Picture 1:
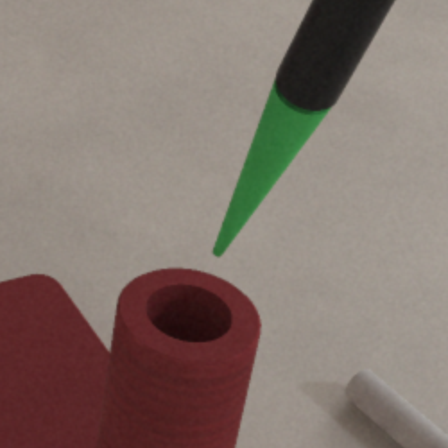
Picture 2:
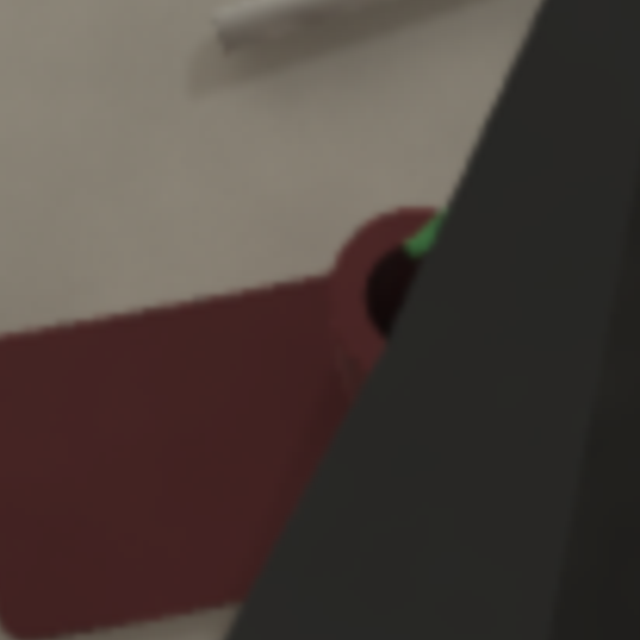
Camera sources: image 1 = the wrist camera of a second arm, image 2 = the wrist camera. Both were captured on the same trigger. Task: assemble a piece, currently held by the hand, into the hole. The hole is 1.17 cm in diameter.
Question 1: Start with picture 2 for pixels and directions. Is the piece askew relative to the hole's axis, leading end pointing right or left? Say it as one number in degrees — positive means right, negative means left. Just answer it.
-20

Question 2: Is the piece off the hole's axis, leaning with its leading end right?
No

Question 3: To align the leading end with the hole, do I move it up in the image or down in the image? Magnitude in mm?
Down, 2.8 mm

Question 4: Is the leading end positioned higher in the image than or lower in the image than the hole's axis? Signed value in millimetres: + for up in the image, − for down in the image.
2.8

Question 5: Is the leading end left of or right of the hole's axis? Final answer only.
Left

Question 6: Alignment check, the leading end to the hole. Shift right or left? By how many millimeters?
Right, 1.2 mm
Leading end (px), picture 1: (217, 252)
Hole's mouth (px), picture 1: (188, 312)
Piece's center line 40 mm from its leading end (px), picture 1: (316, 67)
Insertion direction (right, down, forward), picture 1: [-0.05, 0.84, 0.54]
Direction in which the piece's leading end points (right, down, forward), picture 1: [-0.12, 0.60, 0.79]
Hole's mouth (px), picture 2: (420, 297)
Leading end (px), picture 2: (413, 247)
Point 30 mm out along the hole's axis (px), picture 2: (429, 223)
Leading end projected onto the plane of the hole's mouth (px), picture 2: (411, 269)
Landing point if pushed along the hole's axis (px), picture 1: (207, 306)

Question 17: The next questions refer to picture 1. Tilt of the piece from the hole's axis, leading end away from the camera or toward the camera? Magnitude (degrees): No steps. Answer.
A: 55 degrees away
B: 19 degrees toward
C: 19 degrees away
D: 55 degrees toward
C
